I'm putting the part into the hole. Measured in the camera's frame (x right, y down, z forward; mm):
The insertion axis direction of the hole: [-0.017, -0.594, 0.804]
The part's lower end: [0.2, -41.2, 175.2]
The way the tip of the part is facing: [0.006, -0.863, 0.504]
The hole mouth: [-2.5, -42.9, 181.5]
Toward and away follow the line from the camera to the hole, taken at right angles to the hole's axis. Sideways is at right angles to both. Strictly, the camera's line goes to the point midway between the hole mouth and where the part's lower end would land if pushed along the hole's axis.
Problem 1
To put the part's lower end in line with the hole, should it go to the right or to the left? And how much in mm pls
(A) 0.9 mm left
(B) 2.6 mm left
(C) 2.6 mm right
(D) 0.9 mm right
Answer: B
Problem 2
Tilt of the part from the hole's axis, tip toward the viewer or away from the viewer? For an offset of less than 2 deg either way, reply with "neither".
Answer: Toward
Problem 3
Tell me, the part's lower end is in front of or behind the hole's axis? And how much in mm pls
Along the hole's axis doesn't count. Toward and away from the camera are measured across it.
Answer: In front, 2.4 mm
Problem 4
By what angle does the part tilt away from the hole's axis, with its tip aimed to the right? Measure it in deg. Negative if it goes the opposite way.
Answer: 2
